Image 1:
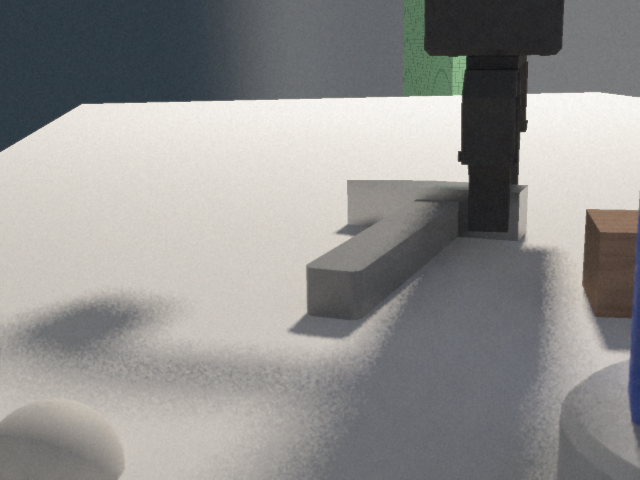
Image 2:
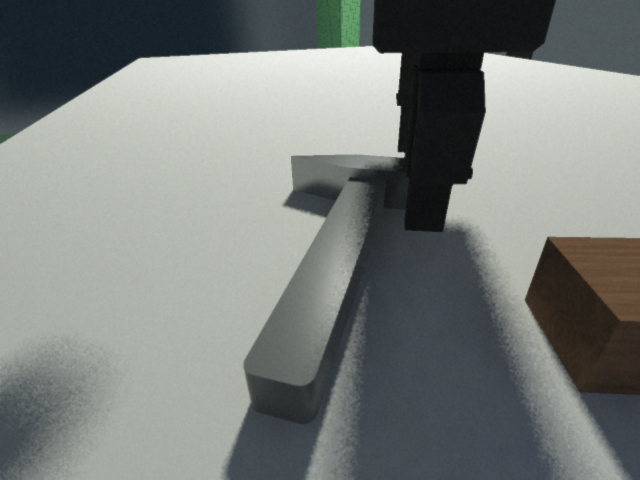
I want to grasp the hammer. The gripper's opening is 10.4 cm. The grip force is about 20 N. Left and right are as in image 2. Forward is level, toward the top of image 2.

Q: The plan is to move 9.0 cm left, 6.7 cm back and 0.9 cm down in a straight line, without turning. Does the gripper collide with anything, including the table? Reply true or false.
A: true
